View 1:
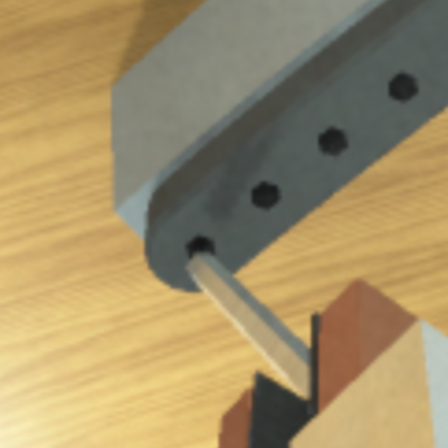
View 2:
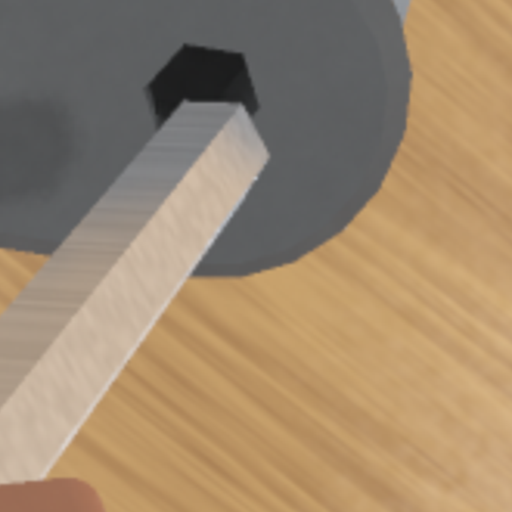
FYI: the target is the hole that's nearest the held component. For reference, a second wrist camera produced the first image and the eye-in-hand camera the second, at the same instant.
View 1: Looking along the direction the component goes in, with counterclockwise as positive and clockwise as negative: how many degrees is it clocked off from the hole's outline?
13°
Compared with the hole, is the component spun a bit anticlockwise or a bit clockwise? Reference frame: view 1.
anticlockwise
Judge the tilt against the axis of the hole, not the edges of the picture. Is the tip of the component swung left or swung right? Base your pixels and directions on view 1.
It's swung left.
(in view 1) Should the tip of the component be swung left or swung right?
It should be swung right.
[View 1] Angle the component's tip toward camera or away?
toward
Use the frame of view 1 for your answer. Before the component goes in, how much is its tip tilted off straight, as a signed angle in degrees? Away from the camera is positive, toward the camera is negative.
+11°
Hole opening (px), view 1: (201, 249)
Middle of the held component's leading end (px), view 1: (201, 266)
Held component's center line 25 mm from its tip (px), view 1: (242, 308)
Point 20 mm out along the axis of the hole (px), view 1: (202, 302)
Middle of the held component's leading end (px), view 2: (213, 151)
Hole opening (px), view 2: (201, 98)
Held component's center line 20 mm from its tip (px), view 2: (103, 291)
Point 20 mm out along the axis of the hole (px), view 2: (237, 263)
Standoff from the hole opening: 7 mm
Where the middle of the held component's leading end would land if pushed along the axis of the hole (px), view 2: (201, 99)
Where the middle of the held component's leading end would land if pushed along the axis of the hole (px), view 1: (200, 249)
